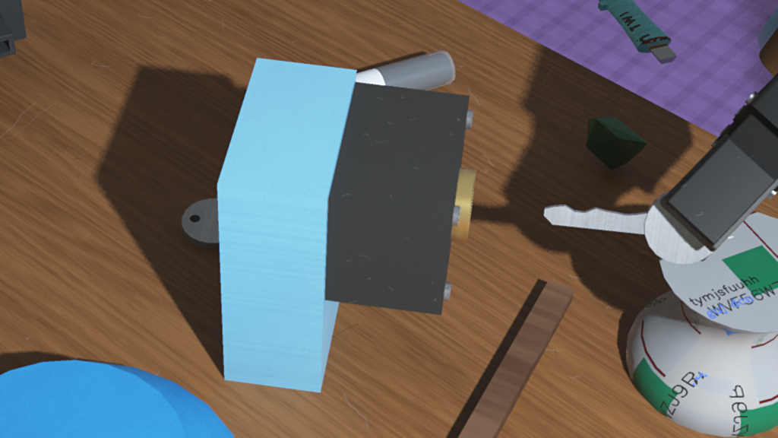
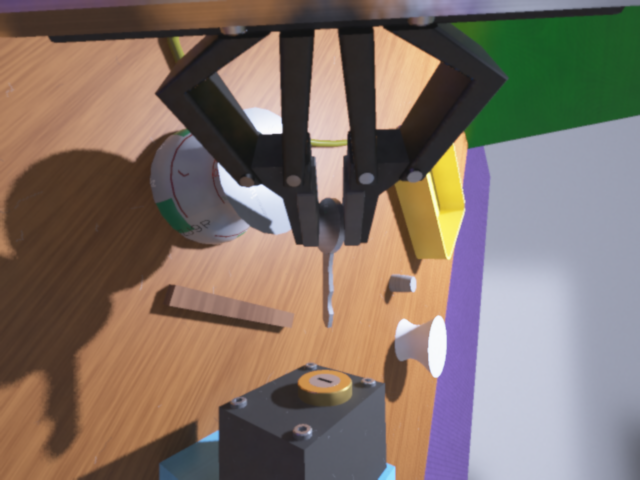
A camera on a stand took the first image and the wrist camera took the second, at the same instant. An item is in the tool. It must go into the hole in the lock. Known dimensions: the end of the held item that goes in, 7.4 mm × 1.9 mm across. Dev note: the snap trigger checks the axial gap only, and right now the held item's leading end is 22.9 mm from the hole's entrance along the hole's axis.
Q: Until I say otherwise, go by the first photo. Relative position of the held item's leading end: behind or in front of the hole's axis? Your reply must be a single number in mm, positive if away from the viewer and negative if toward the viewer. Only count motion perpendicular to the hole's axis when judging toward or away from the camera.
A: -2
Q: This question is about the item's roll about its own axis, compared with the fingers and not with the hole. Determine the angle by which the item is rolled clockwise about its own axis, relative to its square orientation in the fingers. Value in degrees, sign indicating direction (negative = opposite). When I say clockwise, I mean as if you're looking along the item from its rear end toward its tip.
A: -29.9
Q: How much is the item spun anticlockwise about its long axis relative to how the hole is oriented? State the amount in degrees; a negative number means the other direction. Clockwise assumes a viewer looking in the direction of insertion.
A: -25.1
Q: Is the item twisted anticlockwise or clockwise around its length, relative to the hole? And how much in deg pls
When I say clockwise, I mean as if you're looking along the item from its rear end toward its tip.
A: 25.1 degrees clockwise
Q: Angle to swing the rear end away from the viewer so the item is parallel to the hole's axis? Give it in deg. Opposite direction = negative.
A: 1.0
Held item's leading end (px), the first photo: [544, 211]
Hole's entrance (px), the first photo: [471, 205]
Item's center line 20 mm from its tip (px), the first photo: [607, 218]
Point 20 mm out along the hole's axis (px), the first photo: [534, 213]
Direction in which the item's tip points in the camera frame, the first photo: [-0.99, -0.11, 0.07]
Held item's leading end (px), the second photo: [328, 327]
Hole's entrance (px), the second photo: [324, 380]
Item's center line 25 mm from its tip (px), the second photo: [328, 268]
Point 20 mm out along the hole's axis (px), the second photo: [323, 333]
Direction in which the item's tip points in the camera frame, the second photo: [0.00, 1.00, -0.02]
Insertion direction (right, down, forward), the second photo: [0.02, 1.00, -0.03]
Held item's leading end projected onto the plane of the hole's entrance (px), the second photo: [329, 381]
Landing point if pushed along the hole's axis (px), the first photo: [472, 202]
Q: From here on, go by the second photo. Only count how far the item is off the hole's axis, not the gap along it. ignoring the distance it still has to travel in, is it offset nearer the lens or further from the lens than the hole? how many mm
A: nearer the lens, 1 mm
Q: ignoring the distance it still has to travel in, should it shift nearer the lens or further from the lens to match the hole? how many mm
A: further from the lens, 1 mm
